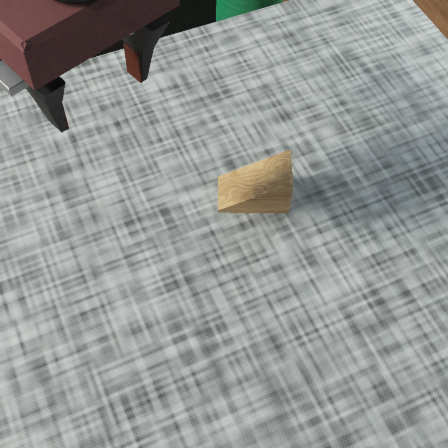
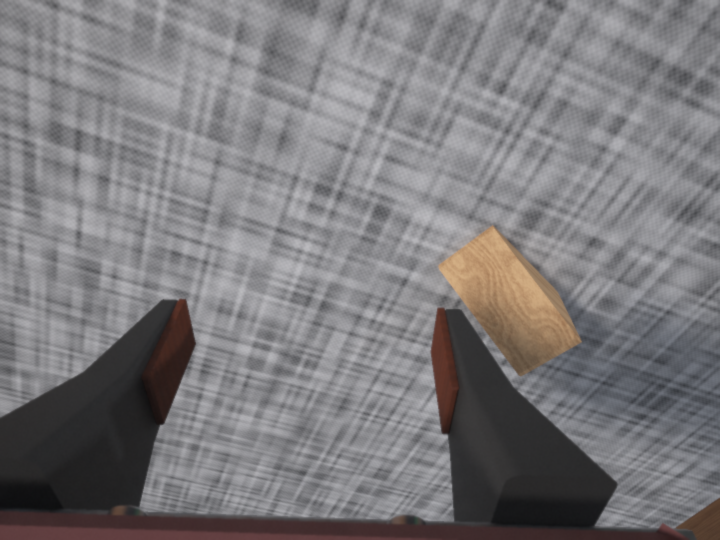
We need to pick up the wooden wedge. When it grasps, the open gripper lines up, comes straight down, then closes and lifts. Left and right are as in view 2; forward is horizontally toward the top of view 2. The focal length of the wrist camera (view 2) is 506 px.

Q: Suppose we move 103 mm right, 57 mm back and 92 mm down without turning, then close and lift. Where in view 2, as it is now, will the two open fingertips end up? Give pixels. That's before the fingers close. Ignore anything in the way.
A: (507, 283) and (634, 287)

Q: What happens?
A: It slips out of the fingers as they lift.

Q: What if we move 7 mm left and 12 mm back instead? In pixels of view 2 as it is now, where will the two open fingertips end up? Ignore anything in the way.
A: (173, 357) and (401, 365)

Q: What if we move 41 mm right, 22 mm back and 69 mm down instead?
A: (369, 241) and (522, 246)
